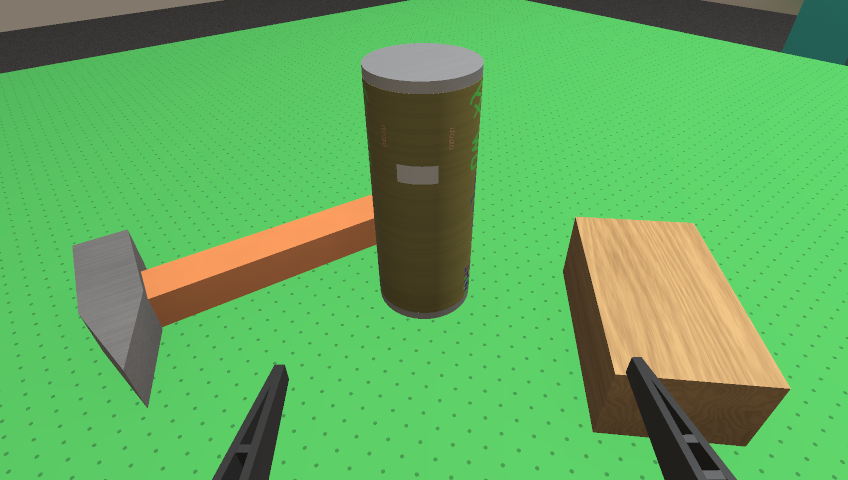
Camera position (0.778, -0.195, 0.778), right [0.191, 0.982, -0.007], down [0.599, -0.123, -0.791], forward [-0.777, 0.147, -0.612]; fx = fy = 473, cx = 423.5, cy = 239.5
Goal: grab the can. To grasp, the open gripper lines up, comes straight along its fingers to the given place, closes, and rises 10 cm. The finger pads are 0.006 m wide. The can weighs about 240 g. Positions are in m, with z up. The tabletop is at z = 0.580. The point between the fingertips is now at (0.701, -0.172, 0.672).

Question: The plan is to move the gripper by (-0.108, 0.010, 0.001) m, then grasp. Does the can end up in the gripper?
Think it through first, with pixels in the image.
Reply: Open fingertips: (316, 170) and (522, 167)
Their height above the table: 0.093 m
Way in: clear.
The fingers overlap it by 0.004 m from their tips.
They only catch its edge, so the first finger pushes it aside.
Answer: No.
